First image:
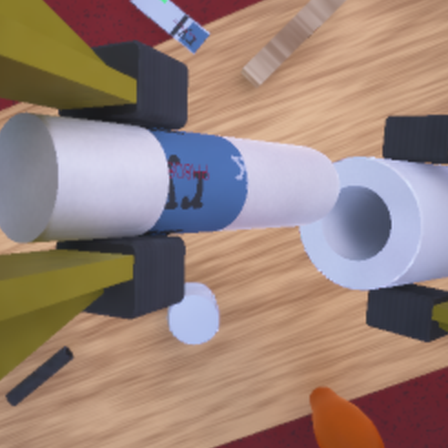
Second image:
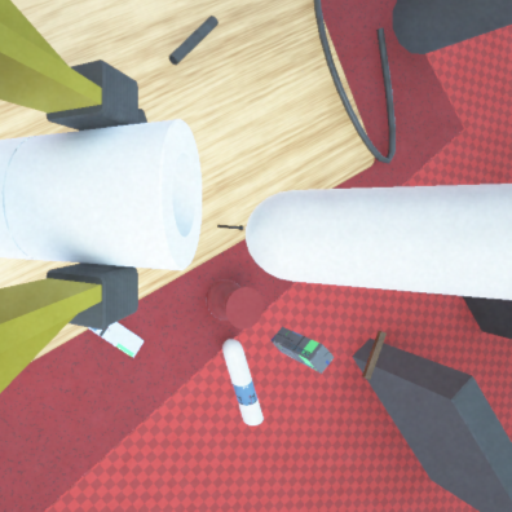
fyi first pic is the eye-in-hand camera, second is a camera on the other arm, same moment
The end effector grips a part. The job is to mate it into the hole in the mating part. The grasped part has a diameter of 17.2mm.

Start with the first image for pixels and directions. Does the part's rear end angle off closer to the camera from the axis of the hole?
Yes

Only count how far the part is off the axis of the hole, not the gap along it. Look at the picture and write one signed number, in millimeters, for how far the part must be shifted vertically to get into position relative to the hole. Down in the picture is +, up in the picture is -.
+8.3 mm

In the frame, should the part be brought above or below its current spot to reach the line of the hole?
Below

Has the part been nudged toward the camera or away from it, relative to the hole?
Away from it

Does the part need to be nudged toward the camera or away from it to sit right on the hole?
Toward it

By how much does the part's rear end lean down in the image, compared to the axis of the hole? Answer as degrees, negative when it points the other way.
1

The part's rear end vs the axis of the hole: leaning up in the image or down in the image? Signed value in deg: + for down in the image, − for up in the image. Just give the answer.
1
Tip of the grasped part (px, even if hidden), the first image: (317, 186)
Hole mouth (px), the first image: (354, 223)
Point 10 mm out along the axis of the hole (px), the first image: (329, 223)
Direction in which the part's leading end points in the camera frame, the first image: [0.74, 0.01, 0.67]
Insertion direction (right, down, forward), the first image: [0.80, 0.02, 0.60]
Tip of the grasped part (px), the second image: (247, 234)
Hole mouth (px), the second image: (185, 195)
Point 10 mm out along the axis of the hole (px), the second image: (235, 193)
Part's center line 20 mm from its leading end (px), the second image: (368, 237)
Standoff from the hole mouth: 11.9 mm
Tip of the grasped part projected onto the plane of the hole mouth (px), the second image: (188, 232)
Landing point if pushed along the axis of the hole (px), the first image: (346, 187)
